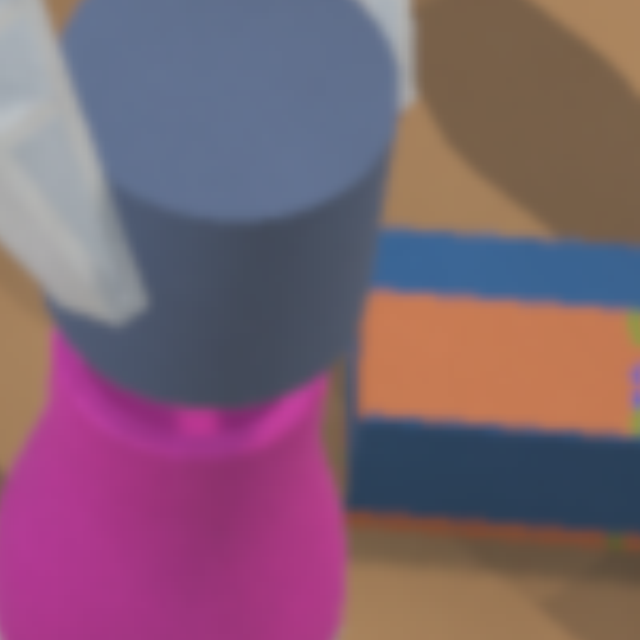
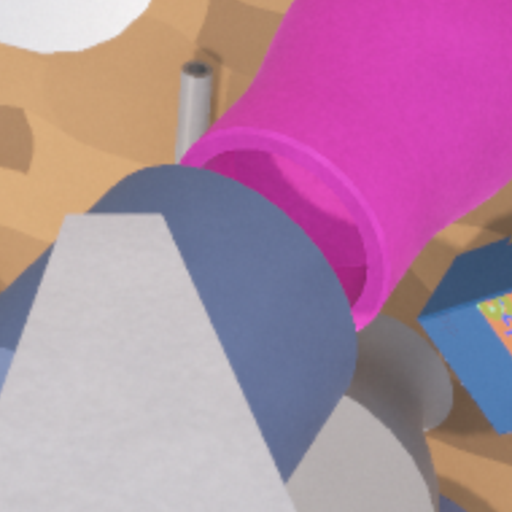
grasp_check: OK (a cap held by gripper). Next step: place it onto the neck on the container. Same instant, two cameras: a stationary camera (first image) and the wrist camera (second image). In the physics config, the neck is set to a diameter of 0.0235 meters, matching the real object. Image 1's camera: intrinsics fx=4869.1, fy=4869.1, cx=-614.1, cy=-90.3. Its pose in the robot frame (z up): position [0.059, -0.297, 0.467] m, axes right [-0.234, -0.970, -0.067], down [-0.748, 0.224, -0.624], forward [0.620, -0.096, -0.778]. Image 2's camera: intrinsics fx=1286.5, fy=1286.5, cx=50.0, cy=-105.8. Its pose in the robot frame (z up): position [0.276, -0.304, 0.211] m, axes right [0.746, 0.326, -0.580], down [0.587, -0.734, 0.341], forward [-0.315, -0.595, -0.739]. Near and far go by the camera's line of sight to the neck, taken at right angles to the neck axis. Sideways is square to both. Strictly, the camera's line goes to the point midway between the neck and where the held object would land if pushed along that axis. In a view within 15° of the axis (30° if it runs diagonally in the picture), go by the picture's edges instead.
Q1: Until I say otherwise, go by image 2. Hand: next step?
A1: It's lined up and straight, so guide it straight on.
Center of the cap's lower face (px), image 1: [203, 275]
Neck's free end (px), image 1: [191, 339]
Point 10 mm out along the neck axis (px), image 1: [199, 272]
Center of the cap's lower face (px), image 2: [218, 294]
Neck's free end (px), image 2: [273, 237]
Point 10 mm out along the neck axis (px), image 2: [224, 295]
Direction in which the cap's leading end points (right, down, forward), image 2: [0.58, -0.35, 0.74]
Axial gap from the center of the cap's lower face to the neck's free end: 10.2 mm
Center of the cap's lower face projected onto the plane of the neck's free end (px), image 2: [268, 235]
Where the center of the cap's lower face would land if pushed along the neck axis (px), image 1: [196, 343]
